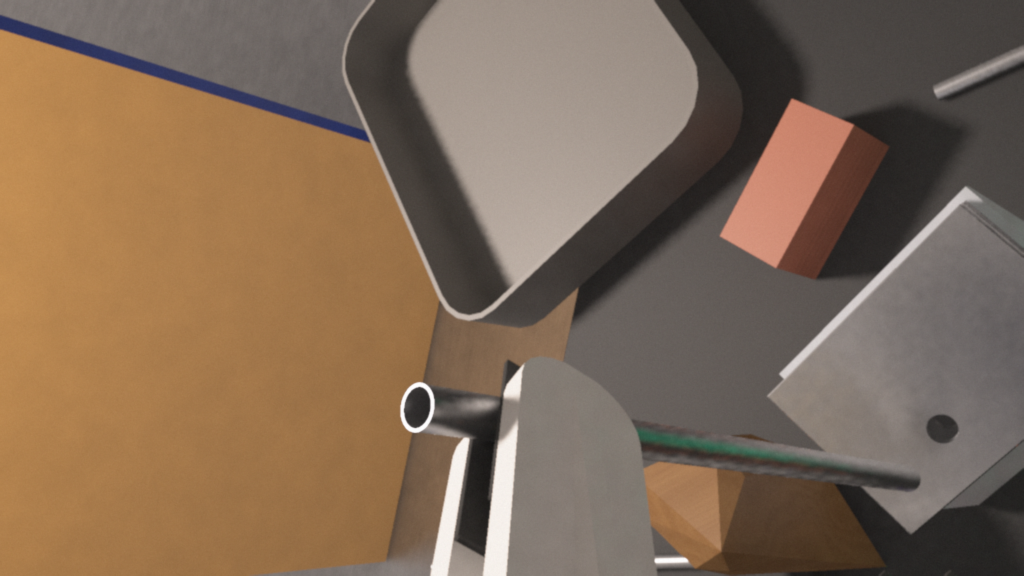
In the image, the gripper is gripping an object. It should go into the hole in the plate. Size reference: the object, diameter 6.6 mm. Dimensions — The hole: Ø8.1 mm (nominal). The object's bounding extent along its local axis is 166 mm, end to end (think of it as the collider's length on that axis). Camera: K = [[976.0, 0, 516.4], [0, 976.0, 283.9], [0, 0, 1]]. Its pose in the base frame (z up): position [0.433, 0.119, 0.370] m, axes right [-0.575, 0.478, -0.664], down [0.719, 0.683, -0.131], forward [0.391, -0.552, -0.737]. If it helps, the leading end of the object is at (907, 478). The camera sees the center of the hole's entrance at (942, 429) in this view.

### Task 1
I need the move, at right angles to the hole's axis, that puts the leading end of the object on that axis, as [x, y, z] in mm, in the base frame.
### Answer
[-10.1, -0.6, 0.2]

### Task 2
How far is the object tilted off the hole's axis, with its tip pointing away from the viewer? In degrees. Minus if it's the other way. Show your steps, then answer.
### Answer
Tip at (907, 478)
50 mm back along its center line: (816, 465)
If it were straight, that would be at (882, 547)
The difference has a component of 44.9 px toward the viewer
At about 4.4 px/mm, that's 44.9 / 4.4 = 10.2 mm
Its tail end leans asin(10.2 / 50) = 12° that way, so its tip points away from the viewer
Final answer: +12

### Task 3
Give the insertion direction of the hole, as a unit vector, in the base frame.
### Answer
[0.00, -0.34, -0.94]

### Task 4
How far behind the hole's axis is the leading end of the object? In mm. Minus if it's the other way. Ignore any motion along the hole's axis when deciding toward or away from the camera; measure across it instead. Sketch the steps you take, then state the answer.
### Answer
Tip at (907, 478), hole at (942, 429)
Gap along the axis ≈ 23.3 mm
Pushed straight in, it lands at (916, 454)
Its miss has a component of 32.9 px away from the viewer
Scale that way ≈ 3.52 px/mm
Offset = 32.9 / 3.52 = 9.3 mm
Final answer: +9.3

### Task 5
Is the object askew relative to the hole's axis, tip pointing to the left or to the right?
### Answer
Right

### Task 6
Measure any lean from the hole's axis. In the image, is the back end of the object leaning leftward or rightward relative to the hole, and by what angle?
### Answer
Leftward, 21°

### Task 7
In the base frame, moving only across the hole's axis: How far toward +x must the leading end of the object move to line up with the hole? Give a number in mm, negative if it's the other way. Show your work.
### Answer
Move to the right ≈ 3.9 mm, along [-0.44, 0.84, -0.31]
Move away from the viewer ≈ -9.3 mm, along [0.90, 0.41, -0.15]
x: 3.9 × -0.44 + -9.3 × 0.9 = -10.1 mm
Final answer: -10.1

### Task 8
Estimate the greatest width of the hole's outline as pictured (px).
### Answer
33 px

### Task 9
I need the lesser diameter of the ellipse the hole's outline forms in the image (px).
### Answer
29 px

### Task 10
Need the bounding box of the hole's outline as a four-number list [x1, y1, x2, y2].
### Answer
[926, 414, 958, 443]

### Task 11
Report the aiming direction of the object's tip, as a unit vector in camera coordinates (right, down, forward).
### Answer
[0.68, 0.20, 0.71]

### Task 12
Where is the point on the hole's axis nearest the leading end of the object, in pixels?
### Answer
(935, 451)
